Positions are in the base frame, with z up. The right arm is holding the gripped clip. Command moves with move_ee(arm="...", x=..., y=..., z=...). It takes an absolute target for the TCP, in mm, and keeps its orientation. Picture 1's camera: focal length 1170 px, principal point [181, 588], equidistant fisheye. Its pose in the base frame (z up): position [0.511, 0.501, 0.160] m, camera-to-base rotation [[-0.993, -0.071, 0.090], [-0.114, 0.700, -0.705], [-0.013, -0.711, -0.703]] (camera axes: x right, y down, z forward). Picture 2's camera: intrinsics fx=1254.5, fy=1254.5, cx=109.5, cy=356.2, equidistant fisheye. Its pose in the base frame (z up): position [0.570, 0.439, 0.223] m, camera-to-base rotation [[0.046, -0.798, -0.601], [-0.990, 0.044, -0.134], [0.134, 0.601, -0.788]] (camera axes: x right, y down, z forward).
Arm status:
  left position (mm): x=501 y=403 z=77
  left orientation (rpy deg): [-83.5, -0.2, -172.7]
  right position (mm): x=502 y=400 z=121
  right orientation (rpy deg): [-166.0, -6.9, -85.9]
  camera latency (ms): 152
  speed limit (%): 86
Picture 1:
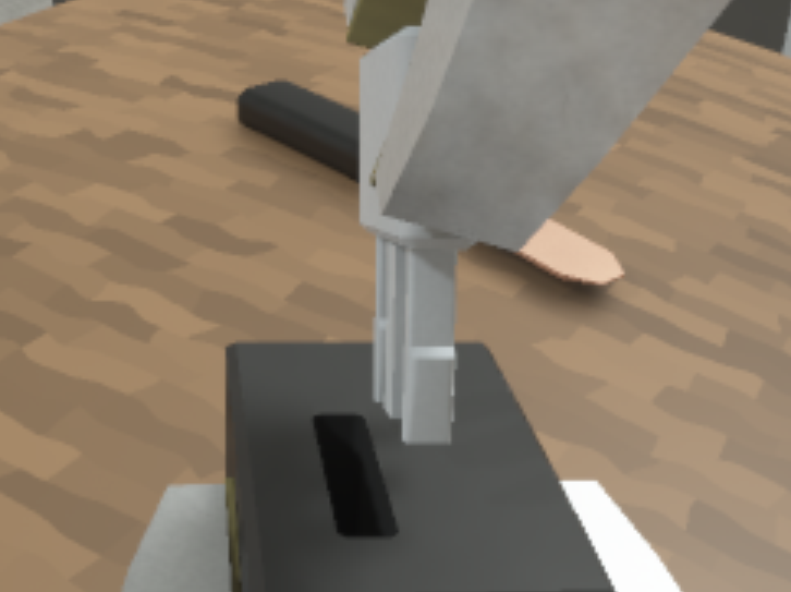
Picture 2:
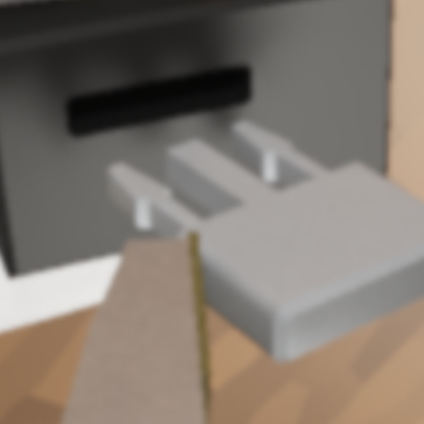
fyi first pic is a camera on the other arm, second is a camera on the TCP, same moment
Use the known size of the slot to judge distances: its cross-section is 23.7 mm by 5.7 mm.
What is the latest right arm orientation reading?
[-166.0, -6.9, -85.9]
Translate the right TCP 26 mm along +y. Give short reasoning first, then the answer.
Now at x=502 y=400 z=121
Move by x=0 y=26 z=0
x: 502 + 0 = 502
y: 400 + 26 = 426
z: 121 + 0 = 121
=> move_ee(arm="right", x=502, y=426, z=121)
